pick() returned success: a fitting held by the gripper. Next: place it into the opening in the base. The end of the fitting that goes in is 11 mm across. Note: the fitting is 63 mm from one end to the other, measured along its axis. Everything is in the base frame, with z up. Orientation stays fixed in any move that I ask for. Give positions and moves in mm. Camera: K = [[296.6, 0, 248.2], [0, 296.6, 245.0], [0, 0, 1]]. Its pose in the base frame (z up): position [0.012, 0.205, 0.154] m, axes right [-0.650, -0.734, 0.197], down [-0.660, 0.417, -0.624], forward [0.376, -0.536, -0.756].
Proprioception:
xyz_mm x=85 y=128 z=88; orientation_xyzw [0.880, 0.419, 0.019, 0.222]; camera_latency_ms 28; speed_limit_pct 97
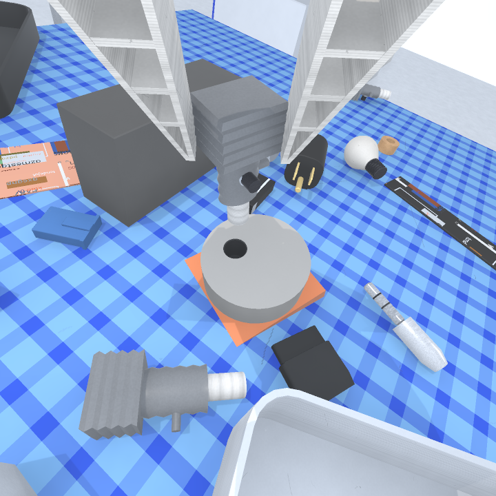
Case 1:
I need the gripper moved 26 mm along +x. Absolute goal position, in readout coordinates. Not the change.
x=111 y=128 z=88
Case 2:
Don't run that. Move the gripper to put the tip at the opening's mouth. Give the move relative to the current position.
x=-4 y=1 z=-21
